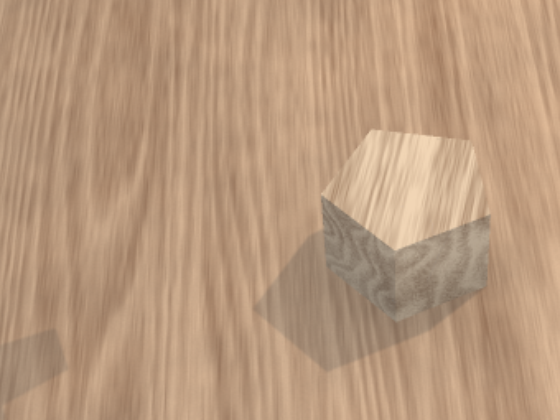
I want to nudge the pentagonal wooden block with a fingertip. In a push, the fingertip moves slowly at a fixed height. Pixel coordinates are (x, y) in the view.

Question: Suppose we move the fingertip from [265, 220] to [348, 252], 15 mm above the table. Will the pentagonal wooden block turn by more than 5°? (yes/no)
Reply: yes
